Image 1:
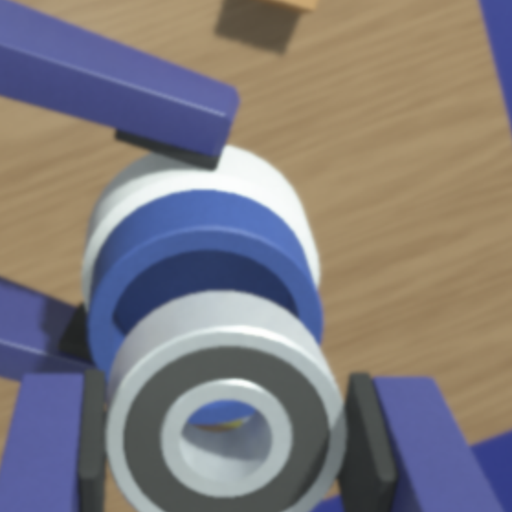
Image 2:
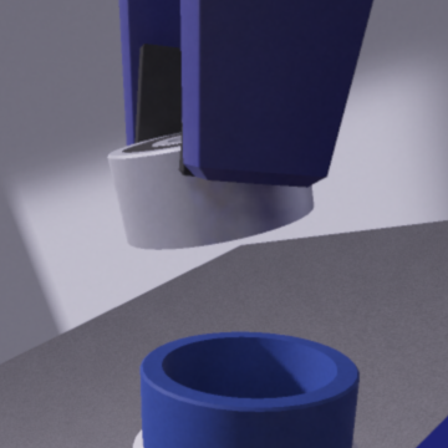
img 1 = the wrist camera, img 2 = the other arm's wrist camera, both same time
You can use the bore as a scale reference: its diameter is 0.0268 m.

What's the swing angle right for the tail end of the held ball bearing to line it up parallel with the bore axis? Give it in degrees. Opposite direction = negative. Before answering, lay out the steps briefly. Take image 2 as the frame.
Leading end at (219, 221)
10 mm back along its center line: (206, 146)
If it were straight, that would be at (220, 145)
The difference has a component of 13.9 px left
At about 7.49 px/mm, that's 13.9 / 7.49 = 1.9 mm
Its tail end leans asin(1.9 / 10) = 11° that way, so its leading end points right
Answer: 11

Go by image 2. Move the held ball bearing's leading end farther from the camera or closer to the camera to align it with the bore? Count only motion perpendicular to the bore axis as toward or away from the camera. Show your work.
Image 2: leading end at (219, 221), bore at (248, 363)
Image 1: leading end at (217, 394), bore at (204, 333)
Let g be the gap along the axis, d the offset away from image 2's camera, and s the offset to the right in image 2
s ≈ -4.9 mm
In image 2 it looks 19.7 mm out along the axis: 0.94 g + 0.35 d + 0.01 s = 19.7
In image 1 it looks 0.8 mm across the axis (right is positive): 0.9 d - 0.44 s = 0.8
Solving: g = 21.6 mm, d = -1.5 mm
Answer: farther

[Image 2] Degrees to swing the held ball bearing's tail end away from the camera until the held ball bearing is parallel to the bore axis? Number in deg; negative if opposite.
3
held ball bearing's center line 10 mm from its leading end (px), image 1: (224, 434)
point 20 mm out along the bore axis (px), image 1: (213, 420)
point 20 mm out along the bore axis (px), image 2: (253, 232)
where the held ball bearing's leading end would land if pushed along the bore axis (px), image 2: (216, 366)
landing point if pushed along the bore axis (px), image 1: (207, 302)
